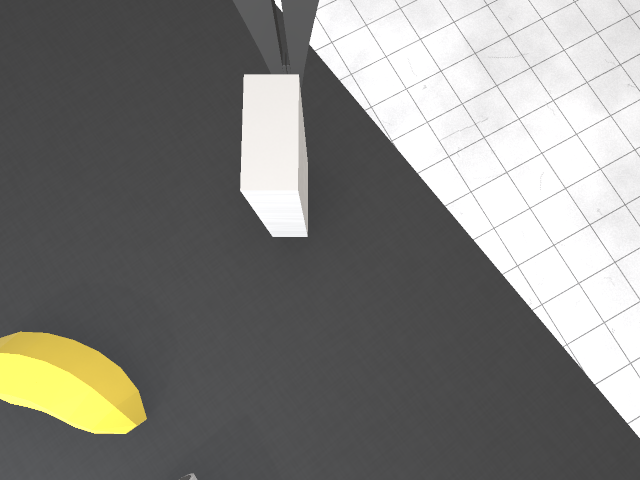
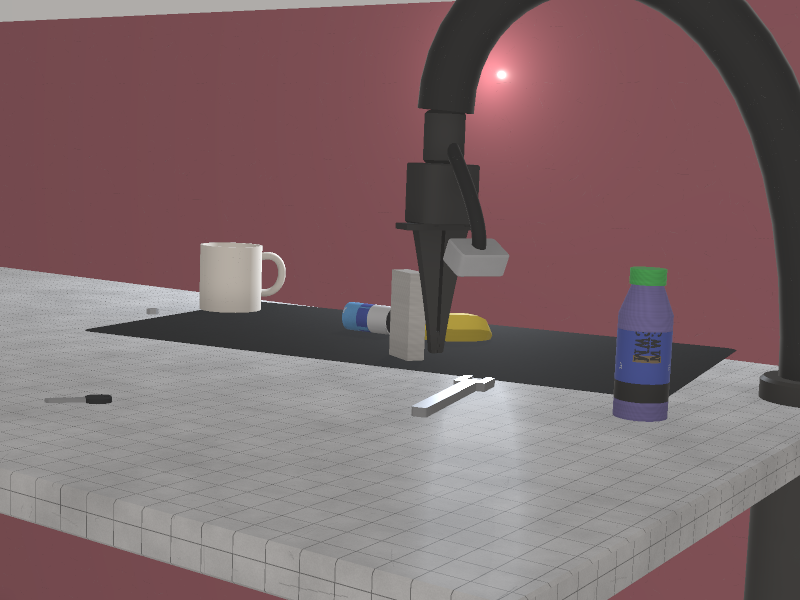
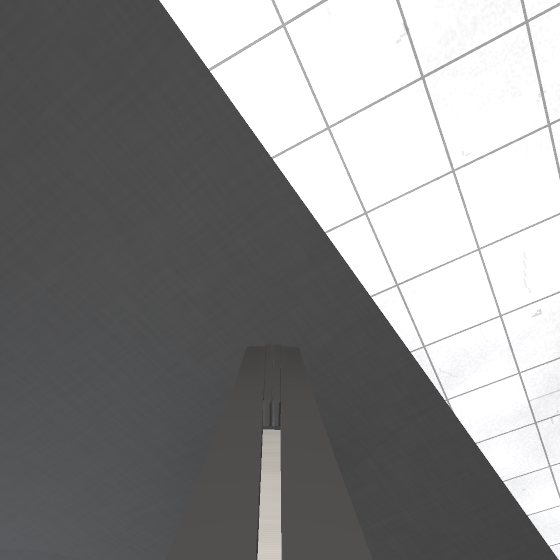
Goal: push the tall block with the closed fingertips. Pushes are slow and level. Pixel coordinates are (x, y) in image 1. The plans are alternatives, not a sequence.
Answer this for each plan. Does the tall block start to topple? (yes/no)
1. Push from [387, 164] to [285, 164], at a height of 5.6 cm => yes
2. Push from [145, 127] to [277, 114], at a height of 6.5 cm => yes
